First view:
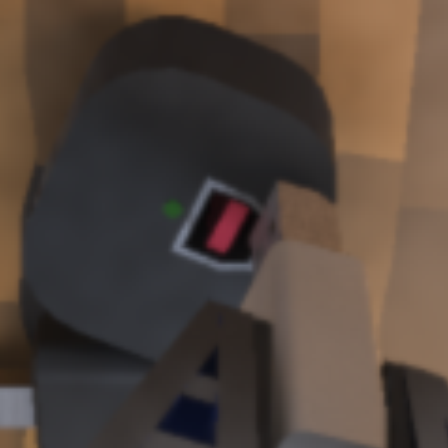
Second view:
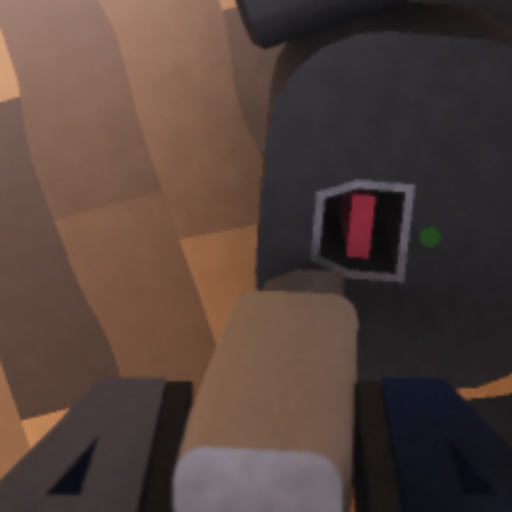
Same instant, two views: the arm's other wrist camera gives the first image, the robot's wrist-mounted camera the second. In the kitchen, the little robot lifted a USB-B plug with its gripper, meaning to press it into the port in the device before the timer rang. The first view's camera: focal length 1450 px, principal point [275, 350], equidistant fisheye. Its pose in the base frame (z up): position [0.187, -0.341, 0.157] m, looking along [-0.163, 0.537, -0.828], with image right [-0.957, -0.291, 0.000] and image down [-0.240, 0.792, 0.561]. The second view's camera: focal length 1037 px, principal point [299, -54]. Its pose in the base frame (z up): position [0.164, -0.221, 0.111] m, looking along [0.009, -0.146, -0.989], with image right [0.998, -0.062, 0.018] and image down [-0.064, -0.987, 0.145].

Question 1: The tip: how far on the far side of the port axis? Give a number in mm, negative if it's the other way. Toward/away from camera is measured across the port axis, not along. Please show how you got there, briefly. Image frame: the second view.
The second view: tip at [304, 311], port at [361, 229]
The first view: tip at [295, 216], port at [227, 230]
Let g be the gap along the axis, d the offset away from the second view's camera, and s the offset to the right in the second view
s ≈ -6.3 mm
In the second view it looks 6.4 mm out along the axis: 0.41 g + 0.91 d + 0.07 s = 6.4
In the first view it looks -1.9 mm out along the axis: 0.49 g - 0.86 d - 0.16 s = -1.9
Solving: g = 4.1 mm, d = 5.7 mm
Answer: 5.7

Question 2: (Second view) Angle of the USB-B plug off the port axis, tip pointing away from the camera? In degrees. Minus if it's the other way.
8

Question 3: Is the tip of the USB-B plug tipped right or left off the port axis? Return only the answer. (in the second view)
right

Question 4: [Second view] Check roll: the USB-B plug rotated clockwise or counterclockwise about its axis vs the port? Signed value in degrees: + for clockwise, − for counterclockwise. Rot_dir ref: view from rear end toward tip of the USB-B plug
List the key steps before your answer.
Across its tip, its midline runs from [265, 309] to [343, 313]
Matched to the port, that would run from [265, 306] to [342, 316]
So it's rolled about 5° counterclockwise
Answer: -5
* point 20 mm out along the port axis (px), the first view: [222, 328]
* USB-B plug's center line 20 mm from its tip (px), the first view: [306, 342]
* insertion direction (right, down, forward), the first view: [0.00, -0.56, 0.83]
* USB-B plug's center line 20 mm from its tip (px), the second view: [284, 407]
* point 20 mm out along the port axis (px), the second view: [381, 336]
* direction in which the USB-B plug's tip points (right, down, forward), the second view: [0.08, -0.01, 1.00]
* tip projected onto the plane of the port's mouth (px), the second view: [303, 291]
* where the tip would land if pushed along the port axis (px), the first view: [295, 199]
